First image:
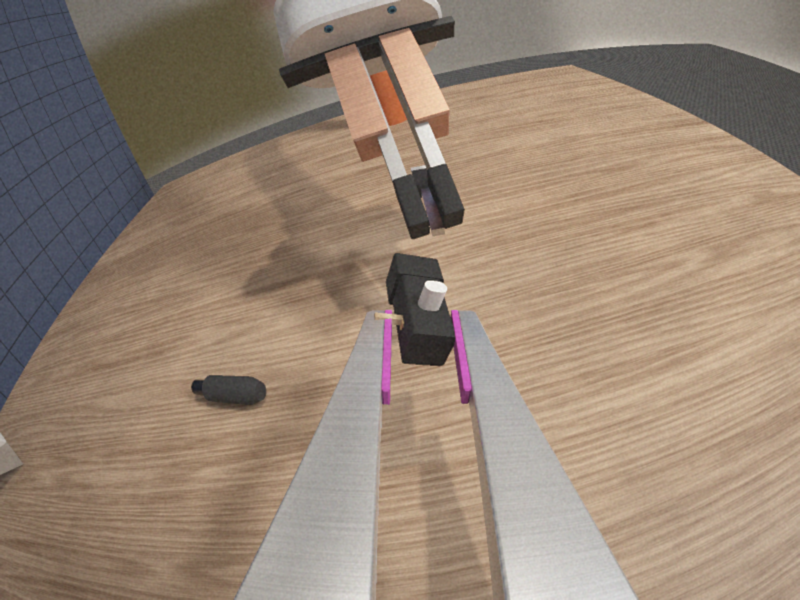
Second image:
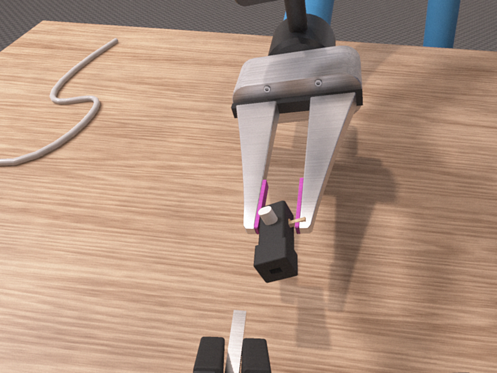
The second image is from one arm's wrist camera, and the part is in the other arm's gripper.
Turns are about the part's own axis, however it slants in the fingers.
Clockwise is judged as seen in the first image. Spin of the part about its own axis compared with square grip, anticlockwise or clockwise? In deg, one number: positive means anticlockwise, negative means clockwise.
-15
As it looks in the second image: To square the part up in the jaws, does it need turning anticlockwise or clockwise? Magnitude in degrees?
15° clockwise
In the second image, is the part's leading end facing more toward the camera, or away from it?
Toward
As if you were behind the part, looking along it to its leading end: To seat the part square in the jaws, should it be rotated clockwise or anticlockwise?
Anticlockwise
